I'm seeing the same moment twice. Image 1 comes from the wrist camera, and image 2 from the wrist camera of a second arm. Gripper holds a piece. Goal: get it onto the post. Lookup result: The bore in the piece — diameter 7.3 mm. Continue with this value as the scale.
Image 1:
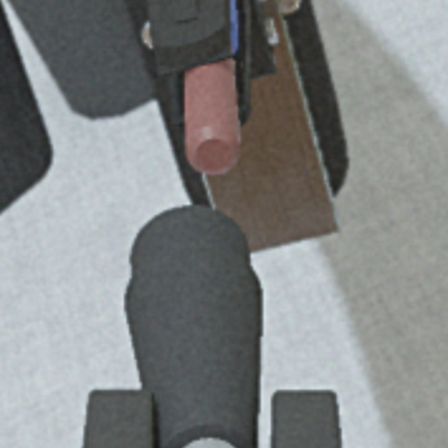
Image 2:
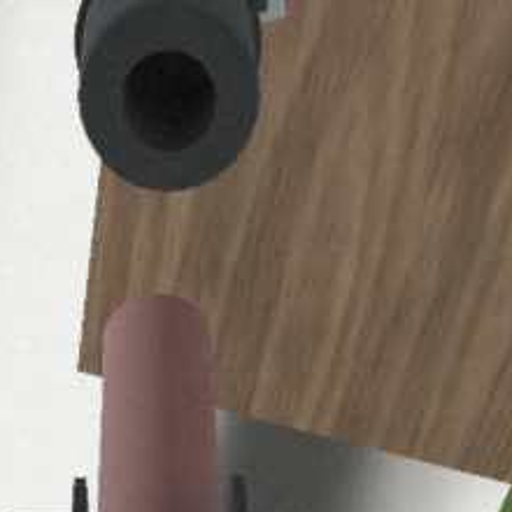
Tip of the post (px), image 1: (213, 154)
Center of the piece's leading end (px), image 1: (190, 257)
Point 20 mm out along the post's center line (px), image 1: (217, 226)
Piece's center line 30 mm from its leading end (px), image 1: (202, 396)
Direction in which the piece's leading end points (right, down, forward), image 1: [-0.07, -0.44, 0.90]
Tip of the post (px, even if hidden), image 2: (157, 330)
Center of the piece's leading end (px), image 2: (168, 102)
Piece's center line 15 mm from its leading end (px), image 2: (167, 26)
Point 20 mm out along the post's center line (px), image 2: (156, 176)
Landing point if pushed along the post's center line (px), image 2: (173, 279)
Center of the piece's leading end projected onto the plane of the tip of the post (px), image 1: (187, 168)
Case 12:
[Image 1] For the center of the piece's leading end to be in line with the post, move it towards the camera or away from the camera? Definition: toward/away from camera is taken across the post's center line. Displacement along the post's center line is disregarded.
Towards
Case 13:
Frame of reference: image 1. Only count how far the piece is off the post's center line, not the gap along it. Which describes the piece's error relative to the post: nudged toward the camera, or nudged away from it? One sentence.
It's nudged away from the camera.
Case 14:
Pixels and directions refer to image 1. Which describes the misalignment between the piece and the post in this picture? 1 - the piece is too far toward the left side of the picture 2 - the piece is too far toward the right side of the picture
1
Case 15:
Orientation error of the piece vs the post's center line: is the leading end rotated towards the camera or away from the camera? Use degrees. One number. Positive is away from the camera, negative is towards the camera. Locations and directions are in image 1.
0
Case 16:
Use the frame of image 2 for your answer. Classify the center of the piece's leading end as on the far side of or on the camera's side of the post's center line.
Camera's side
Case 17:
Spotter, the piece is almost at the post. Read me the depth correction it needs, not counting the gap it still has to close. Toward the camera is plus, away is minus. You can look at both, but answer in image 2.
-3.7 mm
